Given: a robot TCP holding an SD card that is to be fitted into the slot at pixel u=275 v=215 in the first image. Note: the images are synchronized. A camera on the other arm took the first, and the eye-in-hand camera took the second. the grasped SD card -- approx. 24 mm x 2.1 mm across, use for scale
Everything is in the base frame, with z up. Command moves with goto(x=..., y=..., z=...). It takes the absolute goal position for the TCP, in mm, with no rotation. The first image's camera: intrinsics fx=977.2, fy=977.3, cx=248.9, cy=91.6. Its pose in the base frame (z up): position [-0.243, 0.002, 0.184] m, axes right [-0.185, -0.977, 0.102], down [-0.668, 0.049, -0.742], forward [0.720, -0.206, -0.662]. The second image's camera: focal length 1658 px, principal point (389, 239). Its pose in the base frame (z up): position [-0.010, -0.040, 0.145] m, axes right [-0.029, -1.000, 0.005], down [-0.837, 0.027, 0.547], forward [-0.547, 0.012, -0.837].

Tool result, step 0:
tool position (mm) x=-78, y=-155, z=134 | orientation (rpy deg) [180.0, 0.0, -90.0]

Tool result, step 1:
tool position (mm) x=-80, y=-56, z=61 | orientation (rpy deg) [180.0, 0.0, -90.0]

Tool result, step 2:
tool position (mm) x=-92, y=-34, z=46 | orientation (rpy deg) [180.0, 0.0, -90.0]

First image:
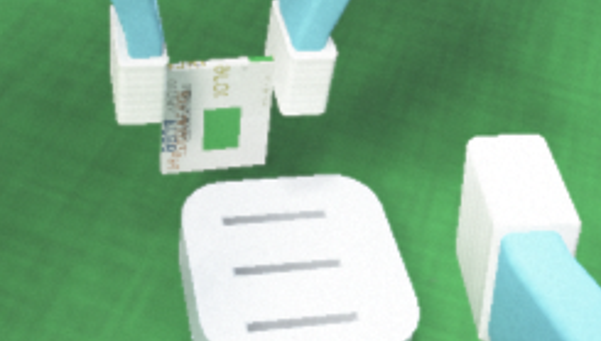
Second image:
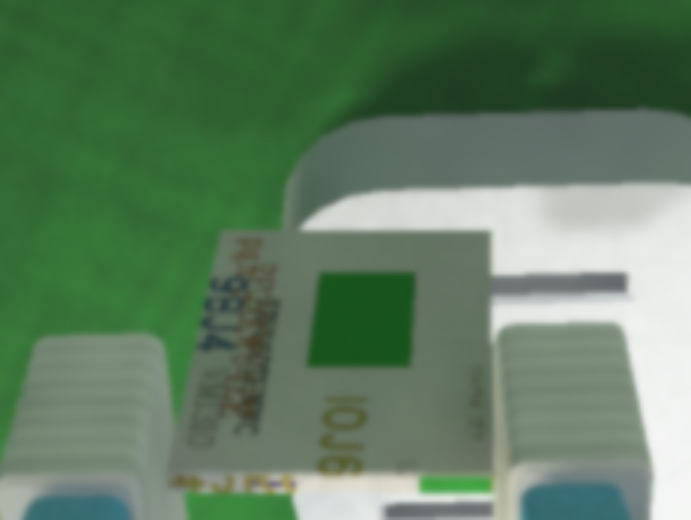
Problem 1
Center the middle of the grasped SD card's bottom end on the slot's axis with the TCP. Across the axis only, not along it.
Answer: goto(x=-103, y=-48, z=46)

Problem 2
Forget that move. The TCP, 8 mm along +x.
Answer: goto(x=-84, y=-34, z=46)

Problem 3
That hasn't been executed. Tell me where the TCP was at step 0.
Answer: x=-78, y=-155, z=134
